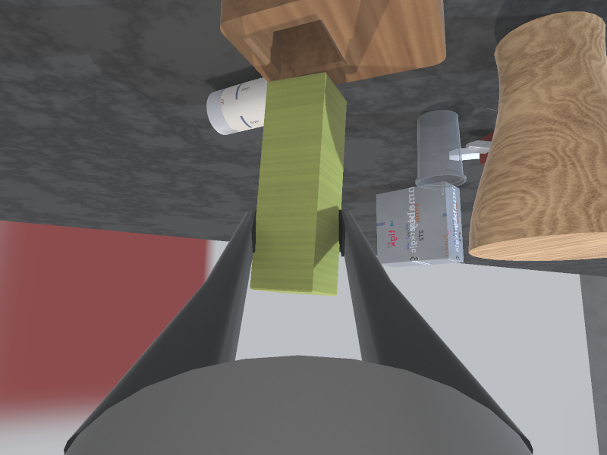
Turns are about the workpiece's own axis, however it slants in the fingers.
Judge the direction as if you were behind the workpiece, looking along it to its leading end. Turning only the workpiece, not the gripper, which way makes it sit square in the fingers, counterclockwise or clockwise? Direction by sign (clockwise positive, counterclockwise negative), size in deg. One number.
+25

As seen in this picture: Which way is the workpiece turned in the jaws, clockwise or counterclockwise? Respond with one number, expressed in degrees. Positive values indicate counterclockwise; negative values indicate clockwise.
+25
